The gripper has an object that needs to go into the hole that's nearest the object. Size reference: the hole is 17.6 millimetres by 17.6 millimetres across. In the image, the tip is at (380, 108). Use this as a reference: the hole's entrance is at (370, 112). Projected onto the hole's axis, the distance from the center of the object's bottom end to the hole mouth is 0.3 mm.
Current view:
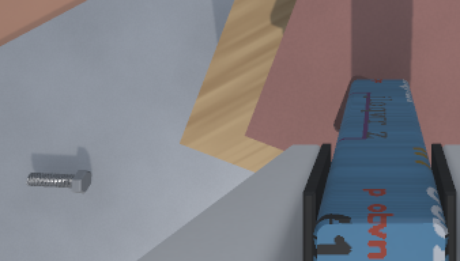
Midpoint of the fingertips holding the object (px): (381, 191)
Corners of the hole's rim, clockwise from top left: (353, 72), (410, 94), (388, 151), (331, 129)
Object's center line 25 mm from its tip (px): (380, 136)
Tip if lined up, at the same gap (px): (370, 112)
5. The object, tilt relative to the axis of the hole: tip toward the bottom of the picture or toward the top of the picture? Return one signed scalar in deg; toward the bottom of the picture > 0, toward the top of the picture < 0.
-0.3
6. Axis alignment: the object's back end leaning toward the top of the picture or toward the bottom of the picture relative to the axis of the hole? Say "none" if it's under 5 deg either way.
none
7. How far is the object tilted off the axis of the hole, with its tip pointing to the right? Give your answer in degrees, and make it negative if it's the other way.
-0.7
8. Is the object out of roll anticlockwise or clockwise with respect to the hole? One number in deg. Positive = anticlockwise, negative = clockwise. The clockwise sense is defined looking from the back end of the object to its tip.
21.0
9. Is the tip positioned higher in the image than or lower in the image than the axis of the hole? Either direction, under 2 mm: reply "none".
none
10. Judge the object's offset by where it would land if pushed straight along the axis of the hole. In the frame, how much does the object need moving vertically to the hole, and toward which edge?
1.2 mm, toward the bottom edge
